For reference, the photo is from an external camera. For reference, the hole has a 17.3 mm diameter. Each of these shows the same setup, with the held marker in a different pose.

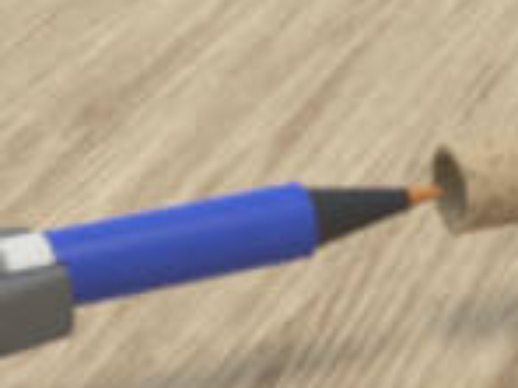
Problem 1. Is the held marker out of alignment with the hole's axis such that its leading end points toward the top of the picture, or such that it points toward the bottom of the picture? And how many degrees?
0 degrees

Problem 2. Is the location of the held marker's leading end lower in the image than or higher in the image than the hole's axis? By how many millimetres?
0.0 mm

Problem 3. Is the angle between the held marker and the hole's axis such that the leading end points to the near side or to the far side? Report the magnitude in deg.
0 degrees

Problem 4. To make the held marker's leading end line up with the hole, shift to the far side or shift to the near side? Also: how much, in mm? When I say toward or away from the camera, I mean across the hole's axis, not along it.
0.0 mm
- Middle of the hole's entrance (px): [449, 189]

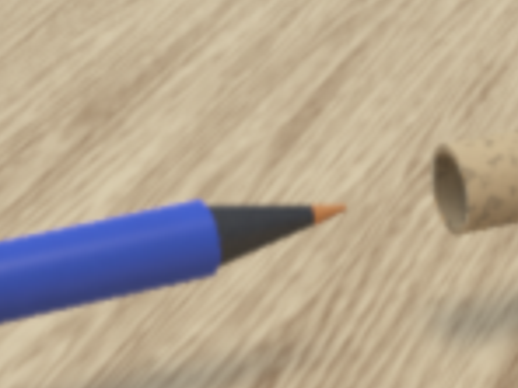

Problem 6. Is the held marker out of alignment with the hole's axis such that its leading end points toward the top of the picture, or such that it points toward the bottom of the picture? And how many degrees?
1 degree up

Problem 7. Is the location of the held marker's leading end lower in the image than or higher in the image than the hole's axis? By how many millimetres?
0.8 mm higher

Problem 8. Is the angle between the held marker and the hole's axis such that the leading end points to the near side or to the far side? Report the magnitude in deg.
2 degrees to the far side

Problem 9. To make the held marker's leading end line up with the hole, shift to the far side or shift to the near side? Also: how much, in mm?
4.6 mm to the near side
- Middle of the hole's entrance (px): [449, 189]

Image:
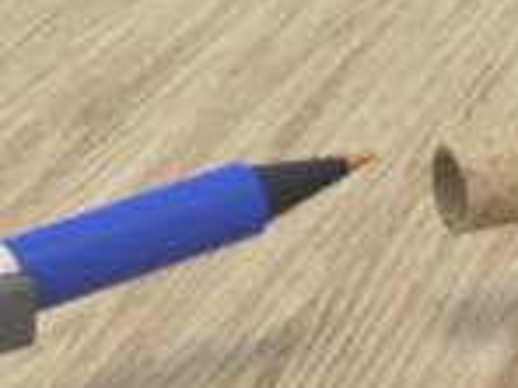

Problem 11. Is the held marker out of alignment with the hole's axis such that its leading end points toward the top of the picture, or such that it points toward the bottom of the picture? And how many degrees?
7 degrees up

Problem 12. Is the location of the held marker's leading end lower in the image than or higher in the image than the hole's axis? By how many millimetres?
10.7 mm higher

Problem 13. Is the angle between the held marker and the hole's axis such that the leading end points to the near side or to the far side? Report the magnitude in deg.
7 degrees to the far side

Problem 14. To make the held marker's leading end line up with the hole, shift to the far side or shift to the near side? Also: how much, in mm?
8.7 mm to the near side
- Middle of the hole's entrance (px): [449, 189]

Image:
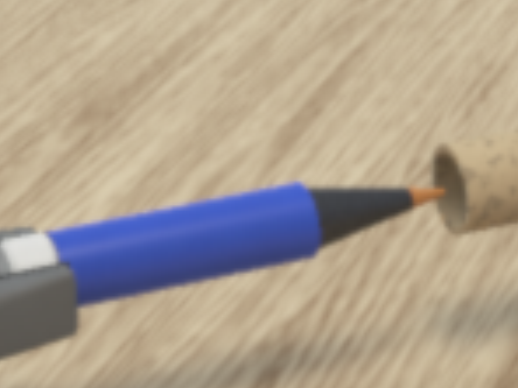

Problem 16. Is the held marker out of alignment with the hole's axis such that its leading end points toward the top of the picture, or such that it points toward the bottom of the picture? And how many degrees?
0 degrees

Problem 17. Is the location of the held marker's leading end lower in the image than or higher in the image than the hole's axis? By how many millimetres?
0.2 mm lower

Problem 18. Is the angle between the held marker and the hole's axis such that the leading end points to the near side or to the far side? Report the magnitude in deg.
0 degrees

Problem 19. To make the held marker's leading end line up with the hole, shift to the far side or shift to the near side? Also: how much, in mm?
1.7 mm to the near side
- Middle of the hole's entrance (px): [449, 189]

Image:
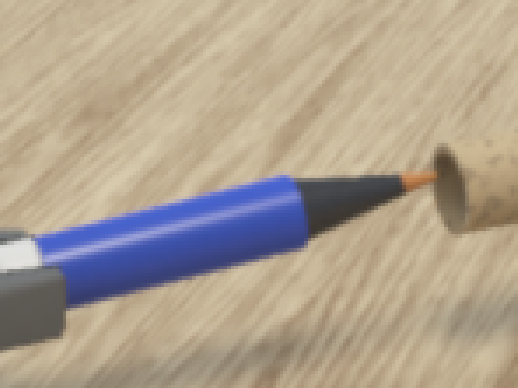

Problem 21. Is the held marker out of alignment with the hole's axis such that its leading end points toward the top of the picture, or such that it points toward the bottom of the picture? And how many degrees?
3 degrees up

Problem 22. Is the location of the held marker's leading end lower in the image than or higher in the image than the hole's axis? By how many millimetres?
3.6 mm higher

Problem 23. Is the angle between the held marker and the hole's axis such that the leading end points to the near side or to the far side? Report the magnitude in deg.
6 degrees to the near side

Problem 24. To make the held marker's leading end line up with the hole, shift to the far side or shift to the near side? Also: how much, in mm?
4.1 mm to the near side
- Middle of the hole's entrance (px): [449, 189]

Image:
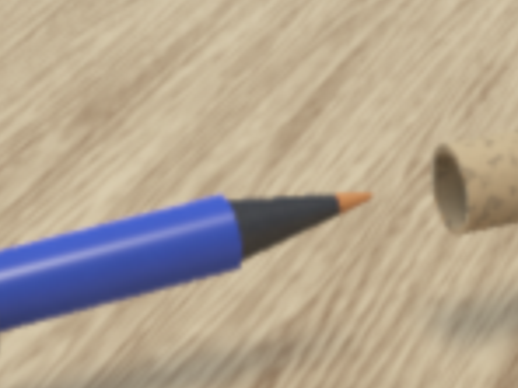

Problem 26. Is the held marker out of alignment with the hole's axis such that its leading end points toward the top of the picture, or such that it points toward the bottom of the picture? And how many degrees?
3 degrees up

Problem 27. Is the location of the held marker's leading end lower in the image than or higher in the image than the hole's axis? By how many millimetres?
2.2 mm higher

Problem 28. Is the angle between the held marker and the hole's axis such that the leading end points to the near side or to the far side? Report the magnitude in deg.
5 degrees to the near side

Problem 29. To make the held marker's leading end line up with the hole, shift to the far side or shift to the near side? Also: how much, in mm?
5.2 mm to the near side
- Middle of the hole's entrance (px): [449, 189]

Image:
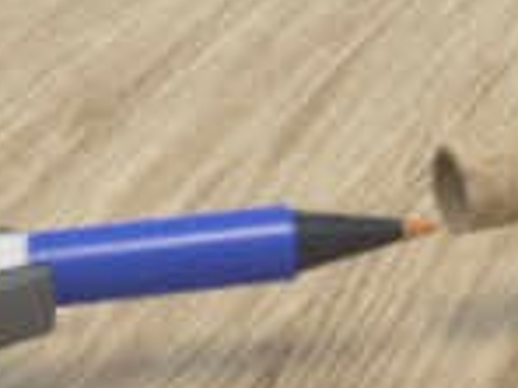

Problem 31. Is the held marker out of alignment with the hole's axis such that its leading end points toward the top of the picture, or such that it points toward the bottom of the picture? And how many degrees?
5 degrees down

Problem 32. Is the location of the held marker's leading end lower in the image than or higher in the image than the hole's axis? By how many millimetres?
7.3 mm lower

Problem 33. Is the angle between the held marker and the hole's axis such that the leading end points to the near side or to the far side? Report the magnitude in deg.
15 degrees to the near side

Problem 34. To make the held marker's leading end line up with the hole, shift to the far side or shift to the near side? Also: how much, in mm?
3.5 mm to the near side
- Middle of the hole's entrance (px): [449, 189]

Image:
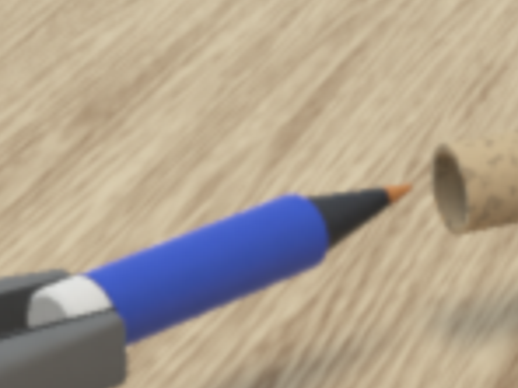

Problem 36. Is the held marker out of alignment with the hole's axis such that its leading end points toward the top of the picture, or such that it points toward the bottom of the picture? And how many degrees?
8 degrees up

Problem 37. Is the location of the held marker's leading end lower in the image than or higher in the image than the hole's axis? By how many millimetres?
2.3 mm higher

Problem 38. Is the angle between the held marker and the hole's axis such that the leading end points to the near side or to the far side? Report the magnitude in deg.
19 degrees to the far side

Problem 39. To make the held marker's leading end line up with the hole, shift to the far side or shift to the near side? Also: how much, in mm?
3.9 mm to the near side
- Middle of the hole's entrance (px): [449, 189]
